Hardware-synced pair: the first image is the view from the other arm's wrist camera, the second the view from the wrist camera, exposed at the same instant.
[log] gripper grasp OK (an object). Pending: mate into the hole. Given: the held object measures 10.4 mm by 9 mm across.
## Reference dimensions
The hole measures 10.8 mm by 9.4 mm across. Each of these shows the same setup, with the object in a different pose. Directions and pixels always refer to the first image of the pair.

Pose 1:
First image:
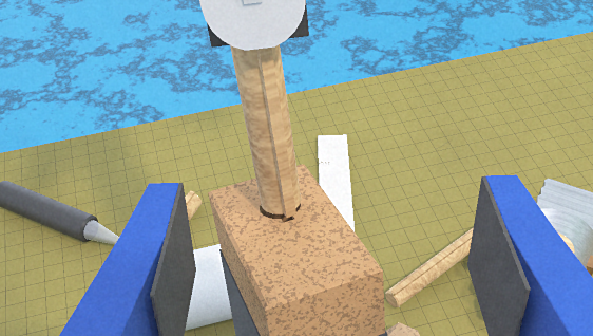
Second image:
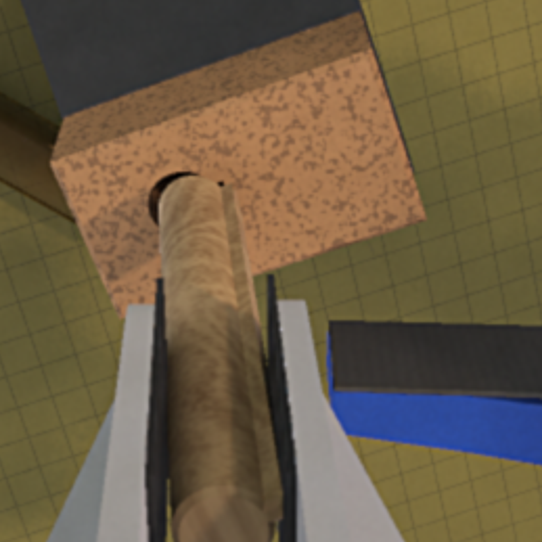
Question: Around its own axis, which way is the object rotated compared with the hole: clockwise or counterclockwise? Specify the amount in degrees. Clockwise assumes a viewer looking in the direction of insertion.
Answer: counterclockwise, 3.2°

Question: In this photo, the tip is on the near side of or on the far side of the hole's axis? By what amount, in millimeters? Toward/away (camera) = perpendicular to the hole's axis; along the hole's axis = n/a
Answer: near side, 1.4 mm
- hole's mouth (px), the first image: [280, 206]
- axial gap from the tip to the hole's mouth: 1.8 mm

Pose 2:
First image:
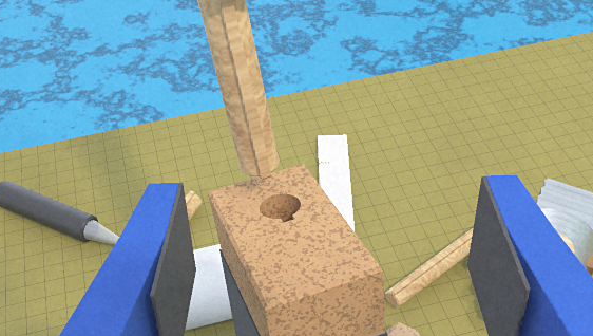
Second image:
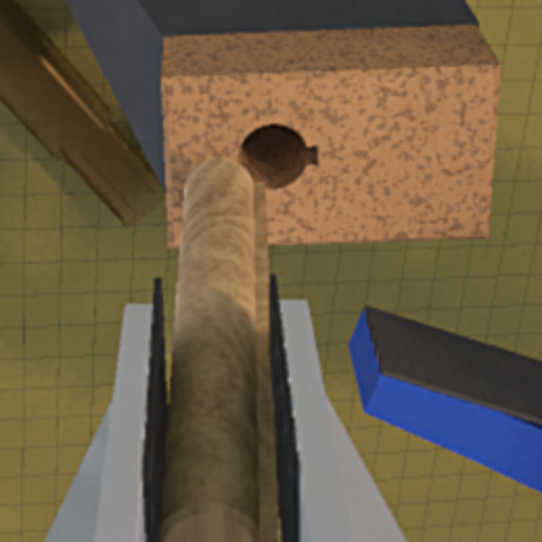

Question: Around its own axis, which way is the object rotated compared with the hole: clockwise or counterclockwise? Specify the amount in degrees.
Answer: clockwise, 2.4°

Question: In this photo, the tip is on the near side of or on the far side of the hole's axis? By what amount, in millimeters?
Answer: far side, 6.8 mm
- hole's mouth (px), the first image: [280, 206]
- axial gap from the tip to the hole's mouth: 6.7 mm
